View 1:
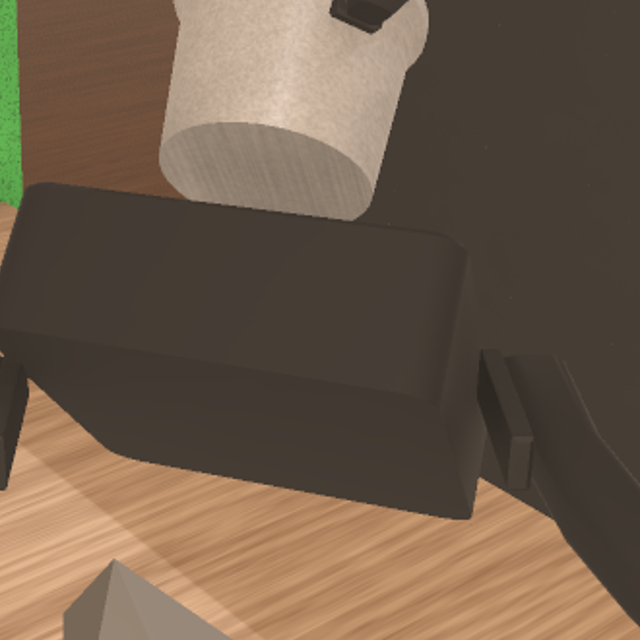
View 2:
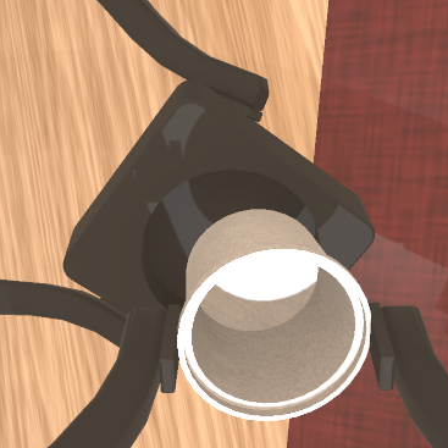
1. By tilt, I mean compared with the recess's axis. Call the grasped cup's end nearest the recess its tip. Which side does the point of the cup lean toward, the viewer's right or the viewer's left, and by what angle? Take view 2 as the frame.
The viewer's left, 5°
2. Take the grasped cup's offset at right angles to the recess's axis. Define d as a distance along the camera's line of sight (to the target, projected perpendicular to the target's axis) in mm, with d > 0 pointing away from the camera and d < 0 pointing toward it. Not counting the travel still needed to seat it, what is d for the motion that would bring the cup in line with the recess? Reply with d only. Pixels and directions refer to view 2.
3.1
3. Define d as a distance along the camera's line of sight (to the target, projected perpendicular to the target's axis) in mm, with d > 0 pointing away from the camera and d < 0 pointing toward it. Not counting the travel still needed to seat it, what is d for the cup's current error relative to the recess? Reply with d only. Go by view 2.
-3.1
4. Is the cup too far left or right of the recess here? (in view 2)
right
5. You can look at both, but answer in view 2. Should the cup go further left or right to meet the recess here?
left
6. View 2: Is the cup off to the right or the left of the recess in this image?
The right
